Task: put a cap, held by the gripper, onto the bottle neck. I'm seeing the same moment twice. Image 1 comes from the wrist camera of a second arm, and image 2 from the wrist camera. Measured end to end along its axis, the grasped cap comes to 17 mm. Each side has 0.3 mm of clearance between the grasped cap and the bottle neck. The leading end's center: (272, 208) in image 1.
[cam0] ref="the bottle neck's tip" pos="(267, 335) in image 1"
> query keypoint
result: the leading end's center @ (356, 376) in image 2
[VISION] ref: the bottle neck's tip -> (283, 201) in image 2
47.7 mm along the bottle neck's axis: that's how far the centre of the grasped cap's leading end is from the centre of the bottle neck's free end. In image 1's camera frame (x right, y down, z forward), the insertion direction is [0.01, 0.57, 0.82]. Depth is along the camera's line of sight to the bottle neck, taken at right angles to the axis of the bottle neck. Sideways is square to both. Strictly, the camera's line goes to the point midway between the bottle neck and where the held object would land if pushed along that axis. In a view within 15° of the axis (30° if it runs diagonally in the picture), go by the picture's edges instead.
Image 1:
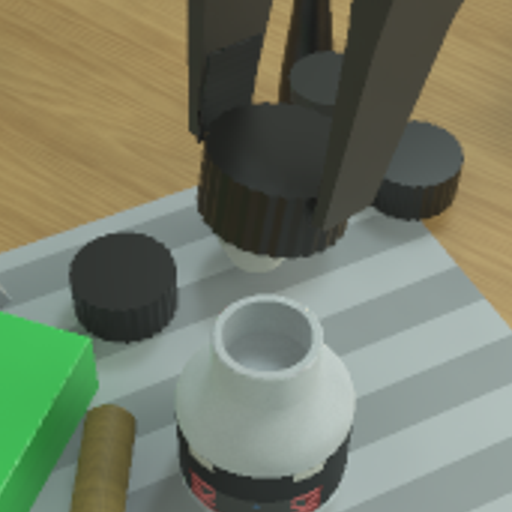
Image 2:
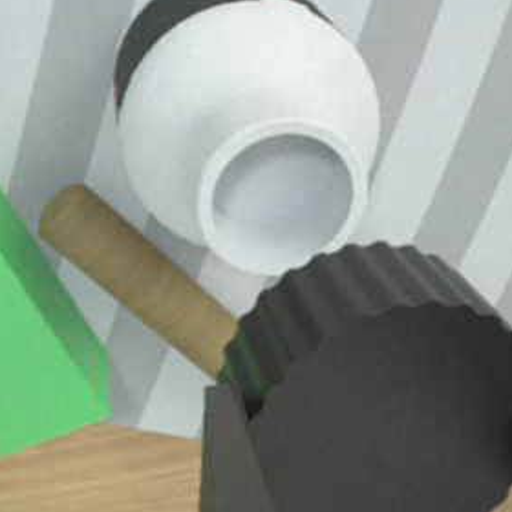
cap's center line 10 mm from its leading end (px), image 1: (279, 174)
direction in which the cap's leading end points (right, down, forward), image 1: [-0.13, 0.64, 0.76]
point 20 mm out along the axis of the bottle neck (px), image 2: (309, 263)
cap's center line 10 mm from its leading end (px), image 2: (379, 418)
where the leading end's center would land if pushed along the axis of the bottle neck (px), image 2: (283, 200)
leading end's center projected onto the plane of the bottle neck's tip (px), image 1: (267, 335)

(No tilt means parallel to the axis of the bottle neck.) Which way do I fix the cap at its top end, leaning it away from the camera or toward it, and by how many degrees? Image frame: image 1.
Toward the camera, 6.1°

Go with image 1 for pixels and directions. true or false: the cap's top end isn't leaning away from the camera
false

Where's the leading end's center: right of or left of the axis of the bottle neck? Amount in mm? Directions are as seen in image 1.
0.2 mm right

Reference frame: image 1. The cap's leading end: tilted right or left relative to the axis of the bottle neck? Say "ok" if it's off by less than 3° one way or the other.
left

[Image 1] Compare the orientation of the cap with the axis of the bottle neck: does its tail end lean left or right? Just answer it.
right
